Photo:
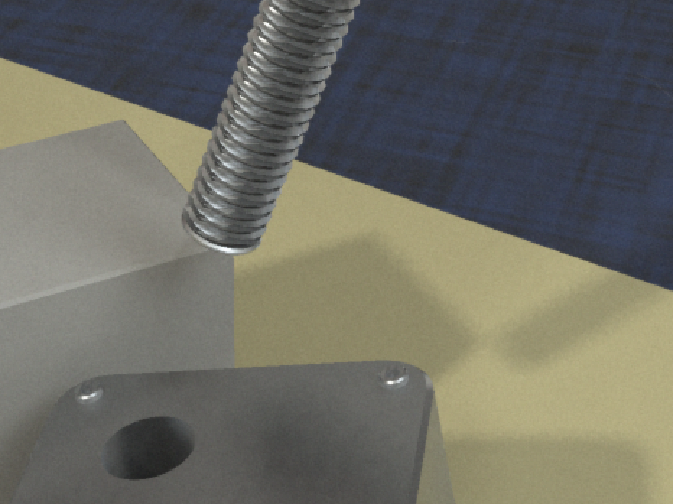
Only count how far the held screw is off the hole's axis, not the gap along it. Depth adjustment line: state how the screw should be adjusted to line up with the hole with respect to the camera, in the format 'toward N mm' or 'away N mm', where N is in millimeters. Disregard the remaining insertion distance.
toward 19.0 mm
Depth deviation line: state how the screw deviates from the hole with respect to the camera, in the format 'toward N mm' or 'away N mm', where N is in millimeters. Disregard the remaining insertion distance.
away 19.0 mm
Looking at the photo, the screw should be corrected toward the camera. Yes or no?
Yes
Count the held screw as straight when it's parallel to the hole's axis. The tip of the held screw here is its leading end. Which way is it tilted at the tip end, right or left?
left
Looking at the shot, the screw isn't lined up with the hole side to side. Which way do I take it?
Left
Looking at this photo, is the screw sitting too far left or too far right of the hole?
It's sitting too far right.
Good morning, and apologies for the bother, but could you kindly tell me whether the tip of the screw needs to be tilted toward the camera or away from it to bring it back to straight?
Toward
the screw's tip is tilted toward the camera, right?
no
